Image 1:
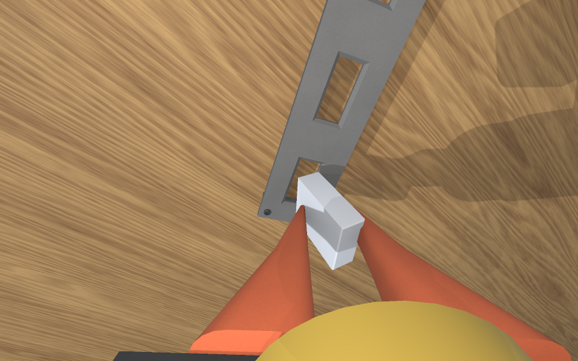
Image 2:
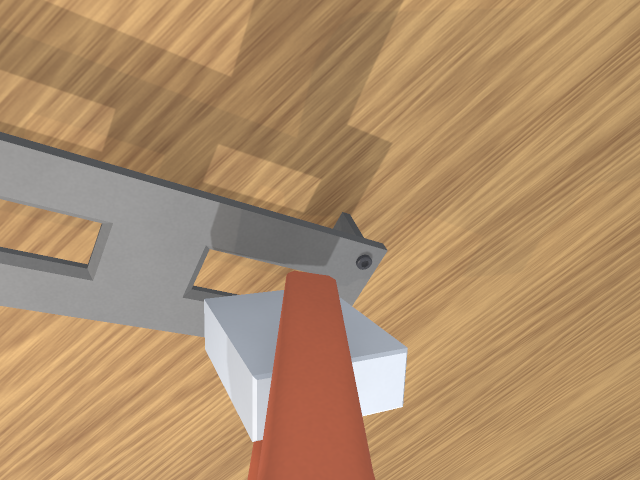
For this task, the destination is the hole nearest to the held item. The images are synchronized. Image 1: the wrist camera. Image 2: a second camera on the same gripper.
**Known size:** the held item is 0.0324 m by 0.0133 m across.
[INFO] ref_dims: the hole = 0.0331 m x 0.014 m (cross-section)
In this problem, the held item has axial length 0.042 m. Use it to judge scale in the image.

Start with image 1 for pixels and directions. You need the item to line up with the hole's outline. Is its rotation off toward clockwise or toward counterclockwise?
It's off toward counterclockwise.

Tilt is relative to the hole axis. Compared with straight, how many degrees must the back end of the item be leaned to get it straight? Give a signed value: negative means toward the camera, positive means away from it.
-12°

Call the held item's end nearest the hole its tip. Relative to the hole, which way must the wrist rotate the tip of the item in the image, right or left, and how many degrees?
Right, 18 degrees
